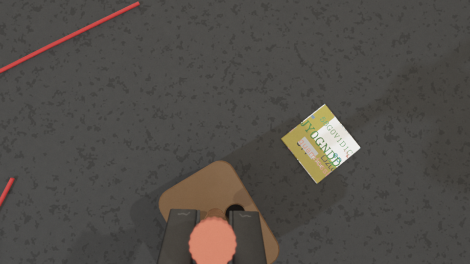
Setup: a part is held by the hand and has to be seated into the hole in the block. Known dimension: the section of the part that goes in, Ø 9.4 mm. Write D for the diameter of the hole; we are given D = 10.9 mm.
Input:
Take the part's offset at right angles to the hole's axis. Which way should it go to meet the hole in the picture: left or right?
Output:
Right
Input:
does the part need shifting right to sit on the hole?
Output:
yes
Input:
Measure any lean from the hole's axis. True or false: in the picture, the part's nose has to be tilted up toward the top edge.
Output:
True
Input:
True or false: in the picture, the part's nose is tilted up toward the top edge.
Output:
False
